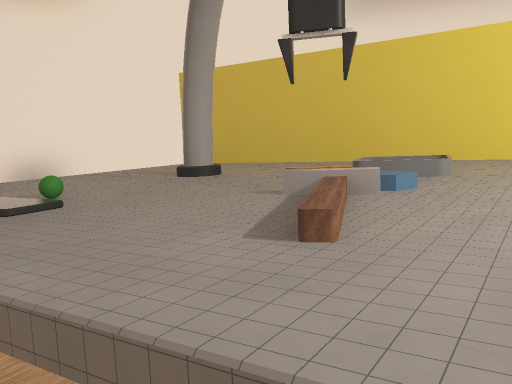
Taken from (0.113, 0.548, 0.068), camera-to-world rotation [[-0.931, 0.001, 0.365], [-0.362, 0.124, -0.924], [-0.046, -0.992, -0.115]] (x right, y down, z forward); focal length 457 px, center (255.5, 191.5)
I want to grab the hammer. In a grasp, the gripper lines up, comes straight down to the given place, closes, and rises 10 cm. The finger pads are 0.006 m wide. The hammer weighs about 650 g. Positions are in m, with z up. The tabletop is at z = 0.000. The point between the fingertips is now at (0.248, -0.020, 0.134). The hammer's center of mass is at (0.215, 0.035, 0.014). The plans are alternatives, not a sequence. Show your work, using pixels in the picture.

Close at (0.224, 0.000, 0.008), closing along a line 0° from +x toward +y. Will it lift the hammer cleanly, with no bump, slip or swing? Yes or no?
Open fingertips: (311, 184) and (362, 184)
Their height above the table: 0.008 m
Way in: a finger hits the hammer at (361, 167).
Answer: No

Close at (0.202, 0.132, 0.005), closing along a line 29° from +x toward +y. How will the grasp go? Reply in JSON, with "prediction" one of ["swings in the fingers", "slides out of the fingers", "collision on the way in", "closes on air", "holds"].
Open fingertips: (300, 205) and (363, 201)
Their height above the table: 0.005 m
Way in: clear.
The fingers overlap it by 0.016 m from their tips.
Width at the pads: 0.029 m
Once gripped, the pads press on it about 20° from head-on.
Weight: about 650 g
Center of mass: (338, 183), 0.098 m horizontally from the middle of where it's gripped
That's more twist than the pads can resist.
Answer: {"prediction": "swings in the fingers"}

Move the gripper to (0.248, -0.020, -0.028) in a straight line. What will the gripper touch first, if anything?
Path of the gripper's tip: (318, 82) to (322, 211)
Height above the table: 0.134 m to -0.028 m
After 0.135 m, a finger hits the table at (295, 190).
Answer: The table
